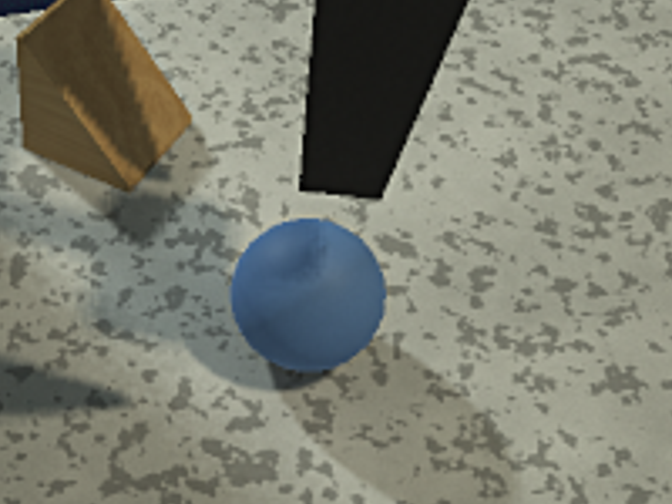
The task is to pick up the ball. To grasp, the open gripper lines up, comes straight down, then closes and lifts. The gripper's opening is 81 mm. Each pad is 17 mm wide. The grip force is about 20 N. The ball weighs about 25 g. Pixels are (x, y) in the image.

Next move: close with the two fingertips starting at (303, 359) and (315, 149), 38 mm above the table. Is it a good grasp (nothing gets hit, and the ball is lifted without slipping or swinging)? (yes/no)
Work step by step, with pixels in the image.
Way in: clear.
The fingers overlap it by 5 mm from their tips.
They meet a corner or a slope.
That's too steep for friction to hold.
Answer: no
